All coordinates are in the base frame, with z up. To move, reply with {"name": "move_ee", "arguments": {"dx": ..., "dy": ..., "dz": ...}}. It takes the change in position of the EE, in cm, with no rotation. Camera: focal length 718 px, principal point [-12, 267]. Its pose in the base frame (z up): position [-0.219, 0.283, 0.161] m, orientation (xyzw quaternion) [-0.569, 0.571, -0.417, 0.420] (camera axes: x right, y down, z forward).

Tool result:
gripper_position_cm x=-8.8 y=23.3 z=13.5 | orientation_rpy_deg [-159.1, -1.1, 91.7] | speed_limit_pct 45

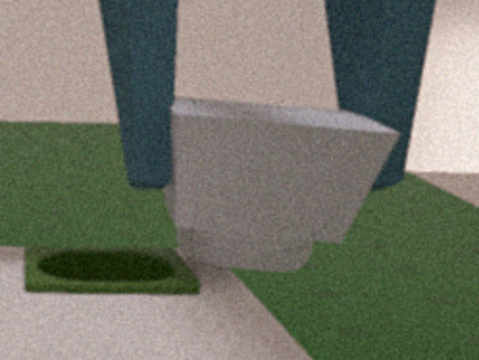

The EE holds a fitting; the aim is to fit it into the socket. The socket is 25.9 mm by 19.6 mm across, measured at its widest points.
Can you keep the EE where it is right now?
{"name": "move_ee", "arguments": {"dx": 0.0, "dy": 0.0, "dz": 0.0}}
